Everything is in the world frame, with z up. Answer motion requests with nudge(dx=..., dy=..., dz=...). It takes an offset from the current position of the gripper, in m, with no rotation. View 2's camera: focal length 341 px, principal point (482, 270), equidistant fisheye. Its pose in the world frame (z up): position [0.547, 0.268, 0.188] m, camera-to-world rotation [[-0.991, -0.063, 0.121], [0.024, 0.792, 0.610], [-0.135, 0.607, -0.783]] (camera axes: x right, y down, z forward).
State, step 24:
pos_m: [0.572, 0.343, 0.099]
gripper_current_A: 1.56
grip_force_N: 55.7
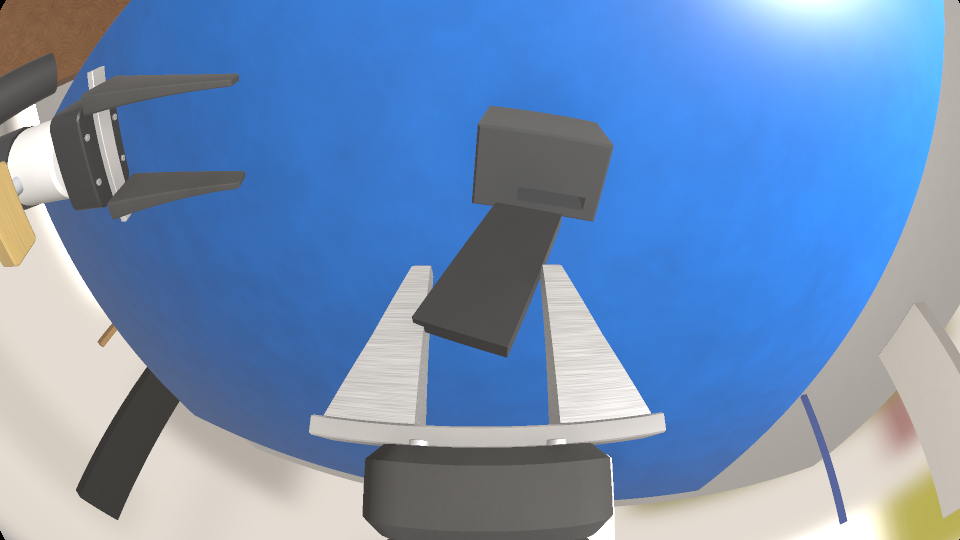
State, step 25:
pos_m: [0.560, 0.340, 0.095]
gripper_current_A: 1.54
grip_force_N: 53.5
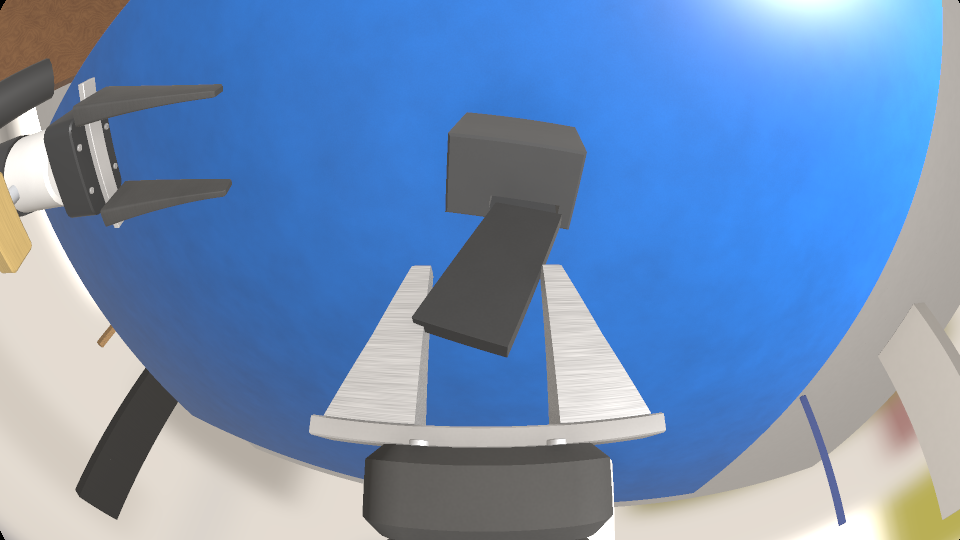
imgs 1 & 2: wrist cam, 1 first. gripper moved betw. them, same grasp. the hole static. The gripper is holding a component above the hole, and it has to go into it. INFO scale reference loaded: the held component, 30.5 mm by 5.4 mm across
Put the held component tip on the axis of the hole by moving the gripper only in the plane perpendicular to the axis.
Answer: nudge(dx=0.002, dy=0.000, dz=0.000)

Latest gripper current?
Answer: 1.54 A
